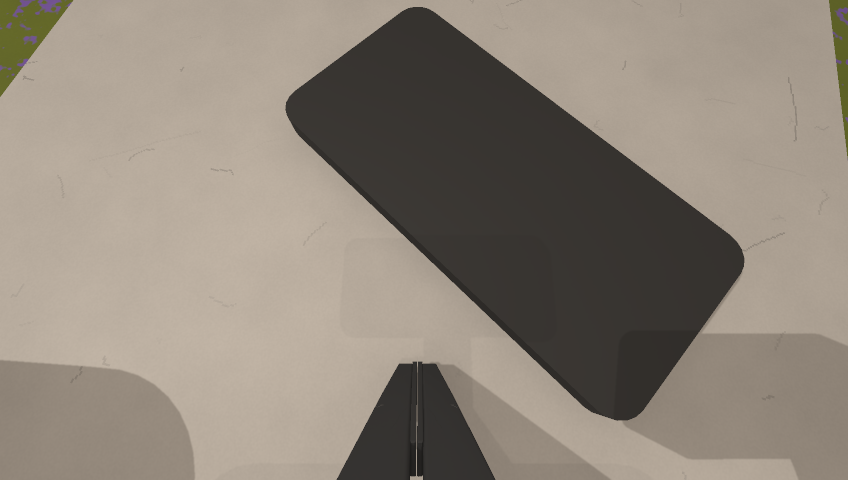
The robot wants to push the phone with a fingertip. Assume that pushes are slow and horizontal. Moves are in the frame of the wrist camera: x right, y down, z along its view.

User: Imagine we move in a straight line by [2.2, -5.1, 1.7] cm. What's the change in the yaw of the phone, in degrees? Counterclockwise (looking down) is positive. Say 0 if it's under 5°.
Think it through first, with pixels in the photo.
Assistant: The push goes from [417, 375] to [481, 212].
In the photo, it goes mostly up.
The center of mass is at [498, 181].
The push's line passes through the center of mass.
Pushing up, through the center of mass, slides it with almost no turn.
Answer: 0
